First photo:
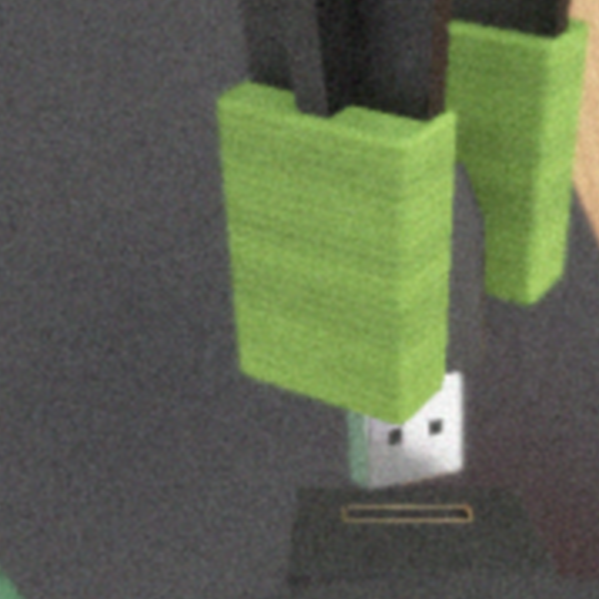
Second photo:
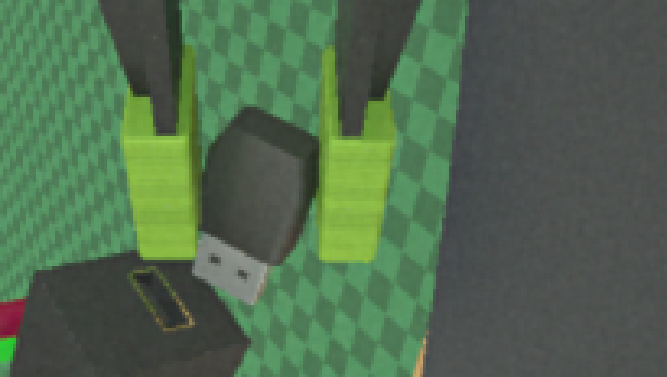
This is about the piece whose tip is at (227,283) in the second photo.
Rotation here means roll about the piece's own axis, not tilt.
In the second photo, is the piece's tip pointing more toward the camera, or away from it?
away
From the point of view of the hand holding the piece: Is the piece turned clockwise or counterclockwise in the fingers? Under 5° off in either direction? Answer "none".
clockwise
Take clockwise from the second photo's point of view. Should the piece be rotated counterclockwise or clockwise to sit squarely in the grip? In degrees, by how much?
26° counterclockwise
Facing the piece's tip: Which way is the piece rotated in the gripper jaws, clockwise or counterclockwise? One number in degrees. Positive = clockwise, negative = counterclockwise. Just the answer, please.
-26
